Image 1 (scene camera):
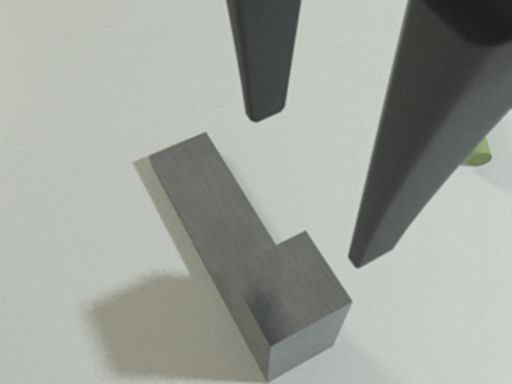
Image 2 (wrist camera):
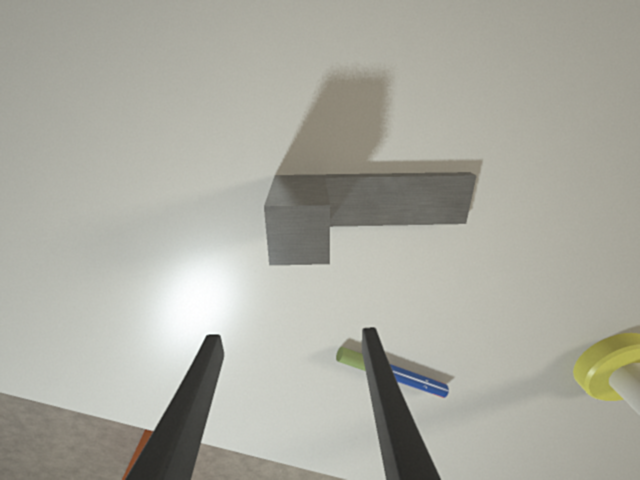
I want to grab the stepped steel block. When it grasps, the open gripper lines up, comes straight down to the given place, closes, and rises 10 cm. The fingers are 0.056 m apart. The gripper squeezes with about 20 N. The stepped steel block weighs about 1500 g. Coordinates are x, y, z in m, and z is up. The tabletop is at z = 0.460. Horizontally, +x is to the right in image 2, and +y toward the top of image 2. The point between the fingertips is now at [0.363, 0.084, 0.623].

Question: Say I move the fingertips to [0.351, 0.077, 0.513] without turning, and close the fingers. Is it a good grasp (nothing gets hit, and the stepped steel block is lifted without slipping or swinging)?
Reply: No

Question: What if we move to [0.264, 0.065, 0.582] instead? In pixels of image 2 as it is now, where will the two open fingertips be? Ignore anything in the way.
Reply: [57, 319] and [164, 315]

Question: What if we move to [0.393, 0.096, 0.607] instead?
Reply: [298, 293] and [427, 288]

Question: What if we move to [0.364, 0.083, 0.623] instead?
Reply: [224, 345] and [363, 339]

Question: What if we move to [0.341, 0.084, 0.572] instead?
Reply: [203, 275] and [306, 271]

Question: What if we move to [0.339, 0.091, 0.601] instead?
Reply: [176, 297] and [301, 292]

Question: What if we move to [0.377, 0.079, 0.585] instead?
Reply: [269, 297] and [377, 292]

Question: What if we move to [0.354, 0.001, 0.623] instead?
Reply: [226, 465] and [334, 459]
